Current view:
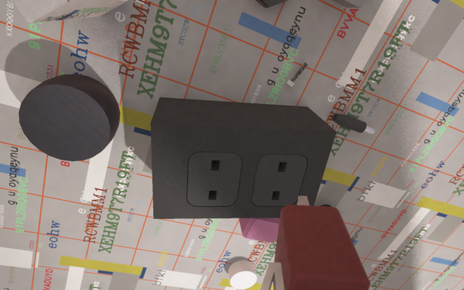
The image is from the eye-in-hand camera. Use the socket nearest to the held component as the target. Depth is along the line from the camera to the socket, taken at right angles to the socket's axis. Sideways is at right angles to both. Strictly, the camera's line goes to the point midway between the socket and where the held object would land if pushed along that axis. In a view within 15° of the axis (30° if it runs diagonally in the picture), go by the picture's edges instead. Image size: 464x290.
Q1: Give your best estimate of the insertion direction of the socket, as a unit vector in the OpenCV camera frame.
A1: [-0.13, -0.46, 0.88]
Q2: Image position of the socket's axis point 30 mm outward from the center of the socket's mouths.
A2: [294, 213]
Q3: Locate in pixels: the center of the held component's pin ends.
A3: [298, 217]
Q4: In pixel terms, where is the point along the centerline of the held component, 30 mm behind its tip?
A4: [310, 267]
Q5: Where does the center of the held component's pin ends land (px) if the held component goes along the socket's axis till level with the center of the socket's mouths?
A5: [278, 177]
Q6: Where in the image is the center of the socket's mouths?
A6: [278, 181]
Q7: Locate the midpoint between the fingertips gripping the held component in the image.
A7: [311, 269]
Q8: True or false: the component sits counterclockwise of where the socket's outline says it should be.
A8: True.
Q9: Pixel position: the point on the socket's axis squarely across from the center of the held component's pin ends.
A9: [298, 222]
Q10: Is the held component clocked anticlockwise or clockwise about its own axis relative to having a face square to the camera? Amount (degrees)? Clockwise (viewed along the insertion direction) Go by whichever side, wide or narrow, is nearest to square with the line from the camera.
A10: Clockwise, 17.1°
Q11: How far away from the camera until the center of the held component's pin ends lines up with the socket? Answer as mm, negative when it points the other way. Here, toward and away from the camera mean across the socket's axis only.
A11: 3.1
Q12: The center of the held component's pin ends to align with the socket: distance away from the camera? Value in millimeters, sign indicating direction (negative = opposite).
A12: 3.1
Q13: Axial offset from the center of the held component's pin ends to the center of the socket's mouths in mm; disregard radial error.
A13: 36.2 mm
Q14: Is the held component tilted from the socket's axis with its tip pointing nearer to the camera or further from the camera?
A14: Further
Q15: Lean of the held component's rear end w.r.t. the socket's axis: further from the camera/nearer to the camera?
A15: Nearer
